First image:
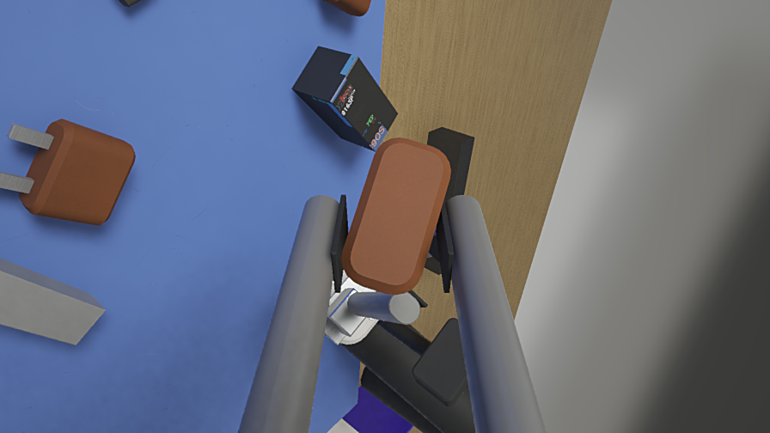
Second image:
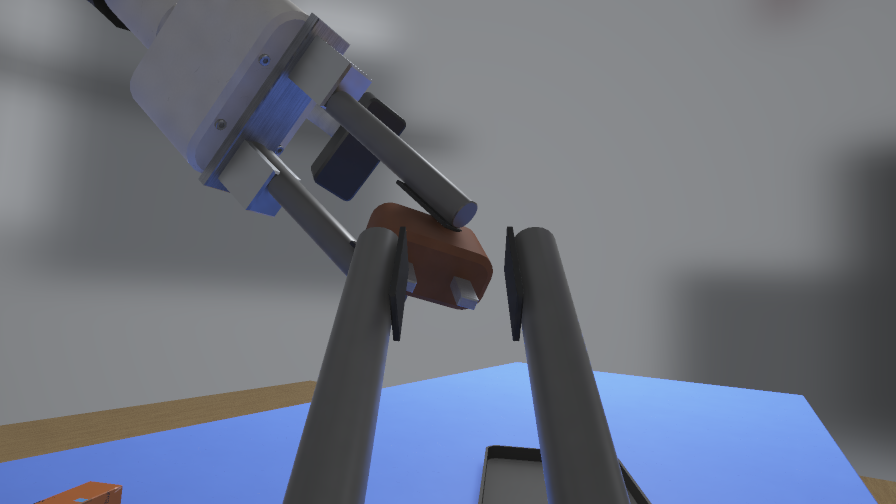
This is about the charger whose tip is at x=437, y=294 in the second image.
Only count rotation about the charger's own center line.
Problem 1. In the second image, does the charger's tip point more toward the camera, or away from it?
Toward
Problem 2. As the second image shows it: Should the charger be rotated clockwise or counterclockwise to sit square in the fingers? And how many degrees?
17.1° clockwise
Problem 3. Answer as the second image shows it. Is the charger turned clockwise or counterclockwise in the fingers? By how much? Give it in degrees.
17.1° counterclockwise
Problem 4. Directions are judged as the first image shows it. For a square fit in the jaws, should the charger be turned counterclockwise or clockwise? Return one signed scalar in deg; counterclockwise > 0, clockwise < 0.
+17.1
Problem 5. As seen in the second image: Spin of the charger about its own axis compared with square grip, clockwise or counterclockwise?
Counterclockwise
